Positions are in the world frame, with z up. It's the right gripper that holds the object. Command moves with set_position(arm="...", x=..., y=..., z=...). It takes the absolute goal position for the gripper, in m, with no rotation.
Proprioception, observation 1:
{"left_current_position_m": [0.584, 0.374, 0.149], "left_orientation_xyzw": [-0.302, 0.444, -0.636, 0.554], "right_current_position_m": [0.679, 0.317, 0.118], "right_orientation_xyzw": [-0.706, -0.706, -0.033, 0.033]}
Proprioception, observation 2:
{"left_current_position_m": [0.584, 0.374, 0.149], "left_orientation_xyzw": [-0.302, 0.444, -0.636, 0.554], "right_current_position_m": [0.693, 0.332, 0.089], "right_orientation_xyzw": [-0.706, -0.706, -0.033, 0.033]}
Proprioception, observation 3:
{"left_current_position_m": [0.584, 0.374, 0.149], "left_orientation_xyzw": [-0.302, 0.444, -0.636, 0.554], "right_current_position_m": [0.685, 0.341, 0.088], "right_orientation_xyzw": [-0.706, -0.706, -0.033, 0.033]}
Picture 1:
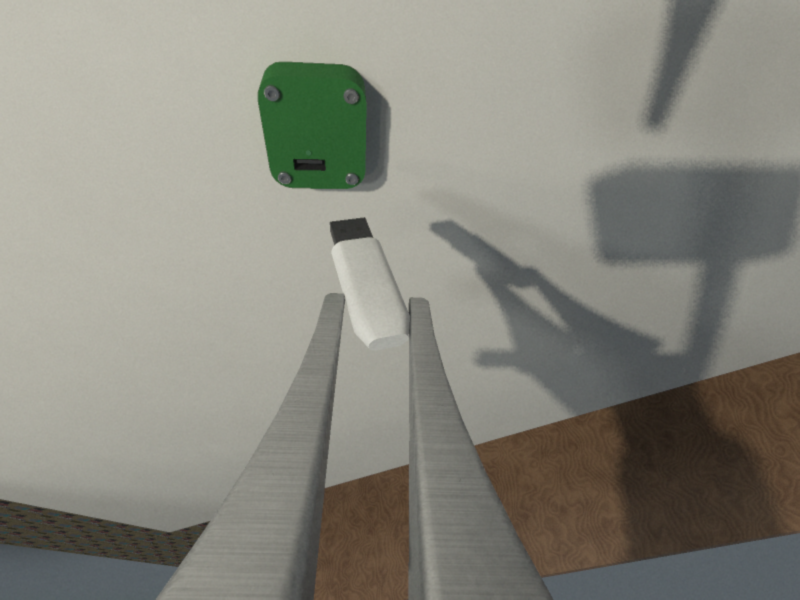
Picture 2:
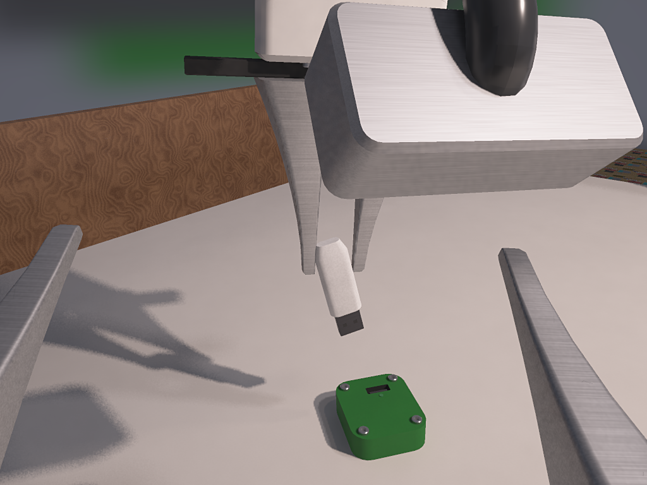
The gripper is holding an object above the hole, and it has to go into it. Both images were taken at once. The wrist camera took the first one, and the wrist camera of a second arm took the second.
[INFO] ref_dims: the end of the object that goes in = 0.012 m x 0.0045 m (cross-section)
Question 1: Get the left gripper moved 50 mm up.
set_position(arm="left", x=0.584, y=0.374, z=0.199)
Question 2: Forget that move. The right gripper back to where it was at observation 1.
set_position(arm="right", x=0.679, y=0.317, z=0.118)
